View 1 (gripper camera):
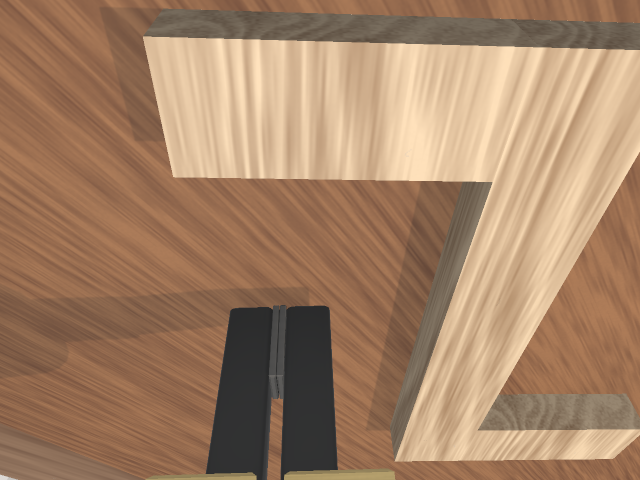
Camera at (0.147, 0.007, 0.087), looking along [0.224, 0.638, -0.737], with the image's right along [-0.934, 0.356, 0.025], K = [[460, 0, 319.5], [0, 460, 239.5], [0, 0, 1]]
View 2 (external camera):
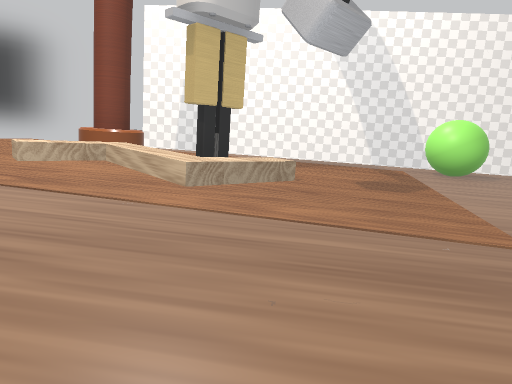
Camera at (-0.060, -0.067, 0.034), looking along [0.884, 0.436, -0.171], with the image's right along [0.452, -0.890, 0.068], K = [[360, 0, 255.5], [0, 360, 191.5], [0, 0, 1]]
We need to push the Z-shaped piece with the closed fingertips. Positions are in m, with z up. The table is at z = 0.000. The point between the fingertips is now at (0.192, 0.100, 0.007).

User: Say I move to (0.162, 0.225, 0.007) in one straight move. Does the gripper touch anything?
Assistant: Yes.

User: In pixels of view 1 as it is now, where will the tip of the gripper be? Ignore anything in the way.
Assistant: (460, 465)
